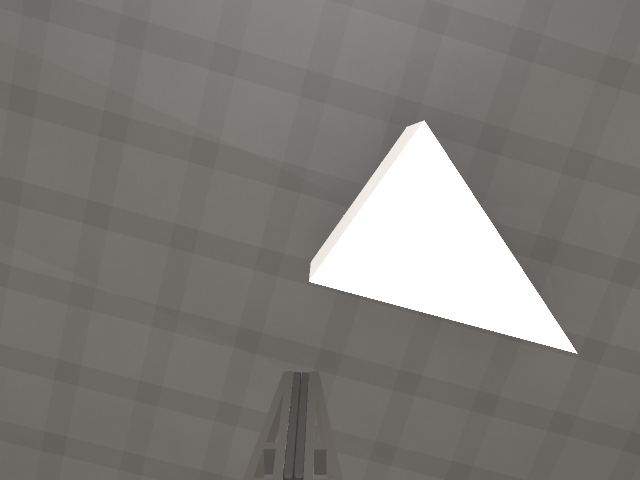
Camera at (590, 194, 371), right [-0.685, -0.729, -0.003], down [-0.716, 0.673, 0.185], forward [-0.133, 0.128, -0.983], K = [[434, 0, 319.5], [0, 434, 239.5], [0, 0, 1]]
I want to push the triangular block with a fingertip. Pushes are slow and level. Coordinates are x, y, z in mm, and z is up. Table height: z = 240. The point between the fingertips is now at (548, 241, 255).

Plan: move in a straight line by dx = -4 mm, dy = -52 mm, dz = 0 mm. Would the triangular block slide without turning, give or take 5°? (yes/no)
no
